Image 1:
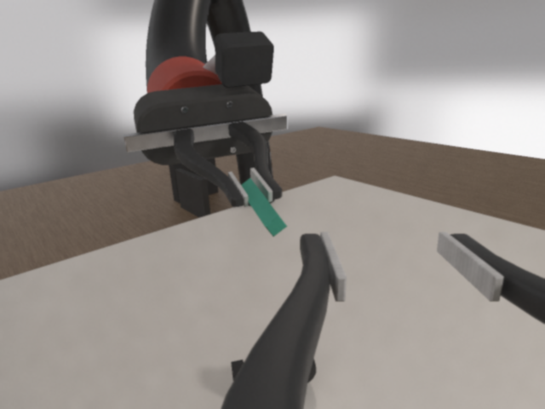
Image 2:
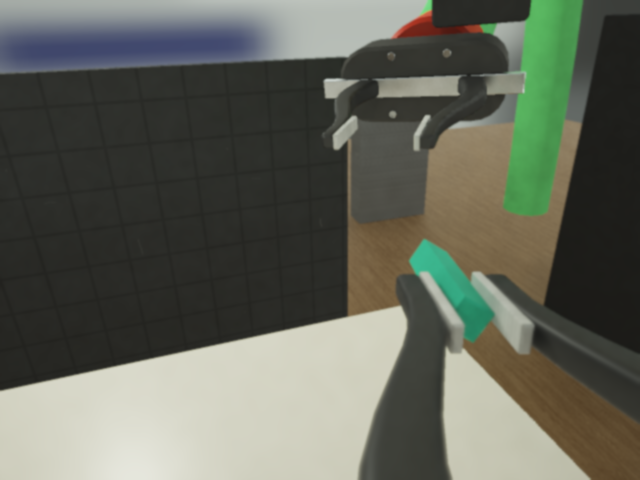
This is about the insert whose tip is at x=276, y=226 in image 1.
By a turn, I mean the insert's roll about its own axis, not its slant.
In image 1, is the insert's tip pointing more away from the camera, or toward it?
Toward

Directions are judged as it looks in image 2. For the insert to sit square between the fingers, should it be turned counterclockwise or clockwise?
Counterclockwise

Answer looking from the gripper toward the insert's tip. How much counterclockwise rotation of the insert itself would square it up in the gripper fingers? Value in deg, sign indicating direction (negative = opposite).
31

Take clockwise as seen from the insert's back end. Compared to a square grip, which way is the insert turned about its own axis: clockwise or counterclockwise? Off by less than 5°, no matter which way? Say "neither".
Clockwise

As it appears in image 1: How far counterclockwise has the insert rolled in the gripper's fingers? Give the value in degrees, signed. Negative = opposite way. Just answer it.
31
